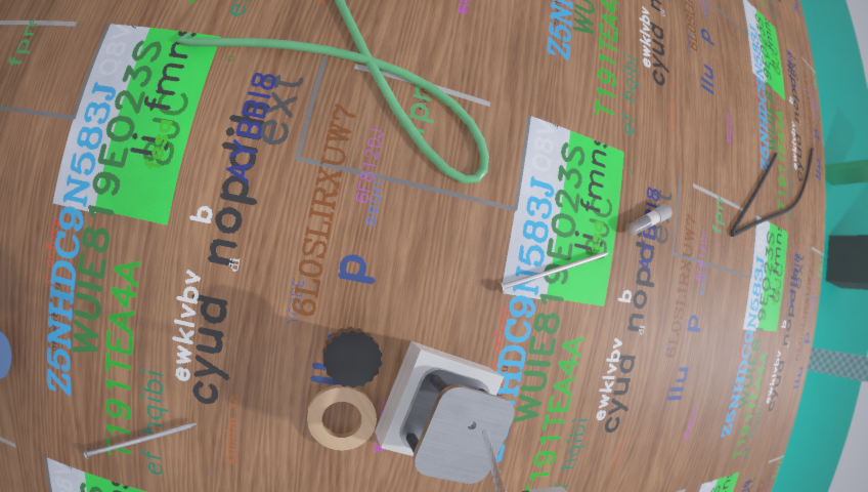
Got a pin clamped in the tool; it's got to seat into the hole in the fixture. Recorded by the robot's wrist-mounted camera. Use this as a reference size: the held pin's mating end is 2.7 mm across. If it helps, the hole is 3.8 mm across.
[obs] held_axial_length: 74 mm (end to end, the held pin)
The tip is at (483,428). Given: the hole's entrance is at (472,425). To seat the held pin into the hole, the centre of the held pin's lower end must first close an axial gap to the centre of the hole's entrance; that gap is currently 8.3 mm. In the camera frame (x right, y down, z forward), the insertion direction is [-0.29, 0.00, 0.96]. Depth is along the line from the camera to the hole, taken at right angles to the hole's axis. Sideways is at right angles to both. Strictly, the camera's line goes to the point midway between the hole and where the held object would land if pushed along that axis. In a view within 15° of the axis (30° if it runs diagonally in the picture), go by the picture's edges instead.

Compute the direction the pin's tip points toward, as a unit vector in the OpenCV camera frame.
[0.00, 0.00, 1.00]
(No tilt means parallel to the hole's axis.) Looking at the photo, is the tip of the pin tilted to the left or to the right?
To the right.
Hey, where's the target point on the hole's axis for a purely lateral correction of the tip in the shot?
(479,433)
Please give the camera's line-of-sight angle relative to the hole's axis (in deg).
32.5
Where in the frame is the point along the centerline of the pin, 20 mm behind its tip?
(490,452)
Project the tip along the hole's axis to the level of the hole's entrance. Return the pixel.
(476,421)
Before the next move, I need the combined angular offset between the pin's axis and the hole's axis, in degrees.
16.6
